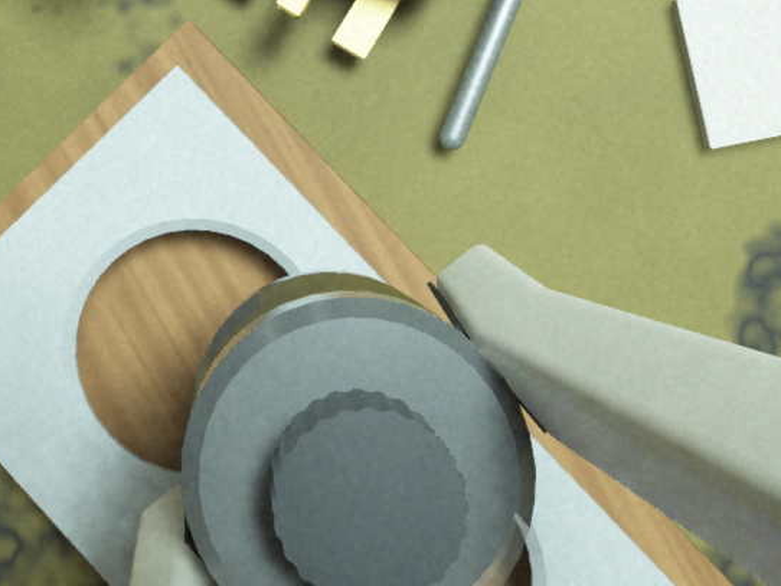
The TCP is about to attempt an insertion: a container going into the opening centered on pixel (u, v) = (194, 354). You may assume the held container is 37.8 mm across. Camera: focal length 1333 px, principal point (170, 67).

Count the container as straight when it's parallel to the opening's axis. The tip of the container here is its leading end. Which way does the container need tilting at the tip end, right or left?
Right
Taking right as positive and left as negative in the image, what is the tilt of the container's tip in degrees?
-4.8°
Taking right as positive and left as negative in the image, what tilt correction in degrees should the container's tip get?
4.8°
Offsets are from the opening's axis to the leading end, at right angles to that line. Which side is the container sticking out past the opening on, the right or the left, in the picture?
right
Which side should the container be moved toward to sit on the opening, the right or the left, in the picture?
left
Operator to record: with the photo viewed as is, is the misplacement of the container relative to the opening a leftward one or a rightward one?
Rightward
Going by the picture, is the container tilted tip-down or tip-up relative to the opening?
tip-down
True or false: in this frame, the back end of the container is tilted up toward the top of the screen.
True
